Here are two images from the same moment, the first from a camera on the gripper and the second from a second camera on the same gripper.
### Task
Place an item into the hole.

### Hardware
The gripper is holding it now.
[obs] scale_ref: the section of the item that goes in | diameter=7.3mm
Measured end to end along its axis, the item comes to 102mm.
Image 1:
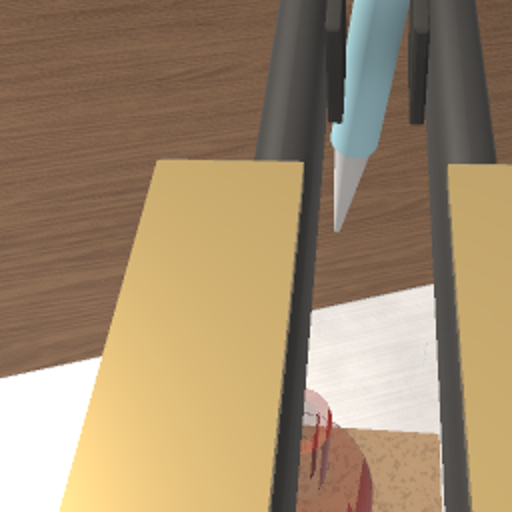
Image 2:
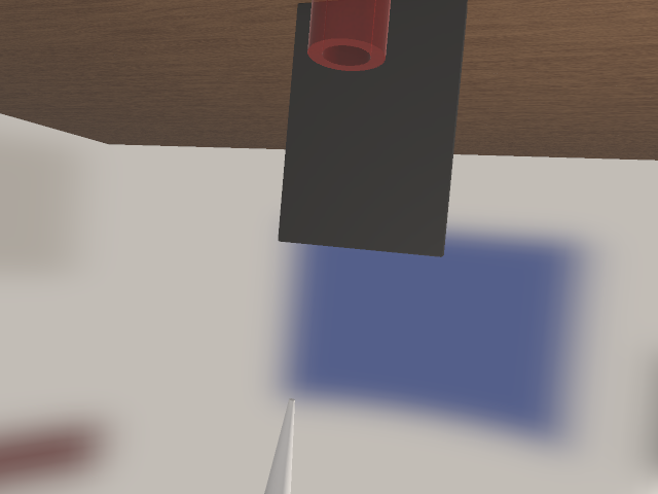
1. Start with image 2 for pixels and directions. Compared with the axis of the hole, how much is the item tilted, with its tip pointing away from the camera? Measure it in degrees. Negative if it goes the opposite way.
2.0
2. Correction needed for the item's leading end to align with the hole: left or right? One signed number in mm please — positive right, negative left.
6.0
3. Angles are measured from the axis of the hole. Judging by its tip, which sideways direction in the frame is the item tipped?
Right
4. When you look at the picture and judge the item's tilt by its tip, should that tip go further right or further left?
The tip should go further left.
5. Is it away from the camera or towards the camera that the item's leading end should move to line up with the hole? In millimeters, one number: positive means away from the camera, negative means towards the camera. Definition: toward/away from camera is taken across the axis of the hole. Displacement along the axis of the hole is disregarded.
0.0
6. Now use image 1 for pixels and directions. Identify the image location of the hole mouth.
(298, 420)
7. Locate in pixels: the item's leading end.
(336, 229)
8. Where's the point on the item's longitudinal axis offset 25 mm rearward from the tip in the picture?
(352, 152)
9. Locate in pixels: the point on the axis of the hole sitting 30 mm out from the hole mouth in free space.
(301, 362)
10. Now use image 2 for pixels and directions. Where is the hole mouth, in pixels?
(346, 56)
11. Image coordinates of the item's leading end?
(291, 399)
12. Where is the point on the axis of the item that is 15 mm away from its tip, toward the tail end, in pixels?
(282, 460)
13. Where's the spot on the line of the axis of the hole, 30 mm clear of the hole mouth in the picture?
(335, 180)
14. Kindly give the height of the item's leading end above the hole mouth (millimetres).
84.4
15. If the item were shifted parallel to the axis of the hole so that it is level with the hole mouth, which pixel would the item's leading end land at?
(321, 53)
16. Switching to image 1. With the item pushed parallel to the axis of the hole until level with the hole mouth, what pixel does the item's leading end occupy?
(319, 421)
